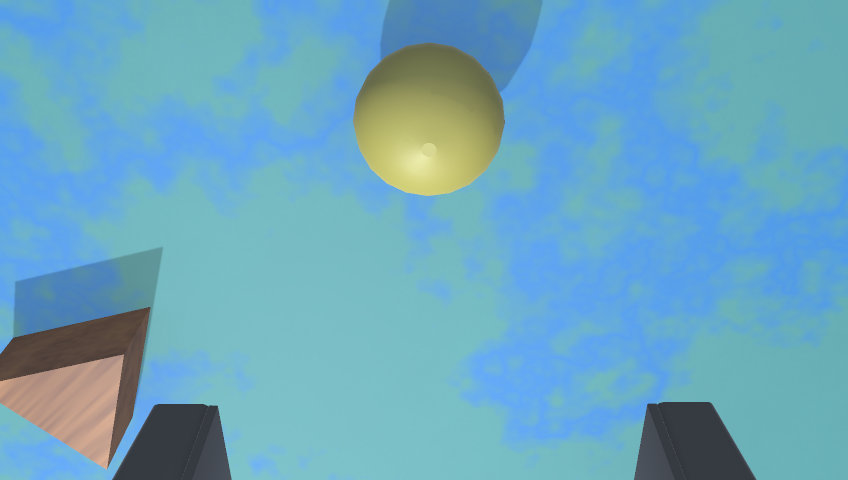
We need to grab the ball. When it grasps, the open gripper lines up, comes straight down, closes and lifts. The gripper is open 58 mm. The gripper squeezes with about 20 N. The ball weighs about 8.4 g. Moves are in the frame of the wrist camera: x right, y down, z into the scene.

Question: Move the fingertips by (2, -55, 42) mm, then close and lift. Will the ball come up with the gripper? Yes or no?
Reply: Yes
